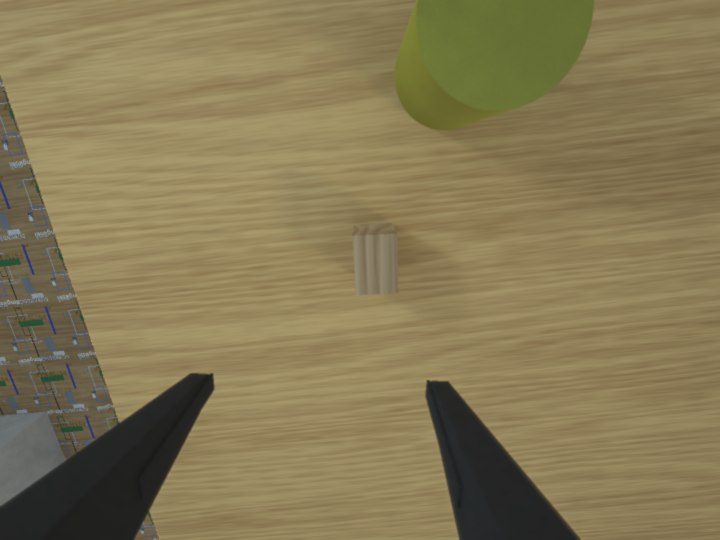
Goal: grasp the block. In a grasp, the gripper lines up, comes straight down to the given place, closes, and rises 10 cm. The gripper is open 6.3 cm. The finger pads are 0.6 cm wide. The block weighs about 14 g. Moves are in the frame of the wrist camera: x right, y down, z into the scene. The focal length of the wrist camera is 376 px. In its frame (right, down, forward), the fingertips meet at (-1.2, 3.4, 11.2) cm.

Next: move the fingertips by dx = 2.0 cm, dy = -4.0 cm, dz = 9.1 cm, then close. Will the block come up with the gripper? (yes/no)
yes

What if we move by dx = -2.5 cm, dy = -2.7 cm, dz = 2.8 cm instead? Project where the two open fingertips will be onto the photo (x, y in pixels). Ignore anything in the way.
(175, 285) and (344, 291)

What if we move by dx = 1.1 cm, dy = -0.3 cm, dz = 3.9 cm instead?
(279, 344) and (435, 349)

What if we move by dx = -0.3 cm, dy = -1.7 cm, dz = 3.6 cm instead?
(242, 311) and (402, 316)
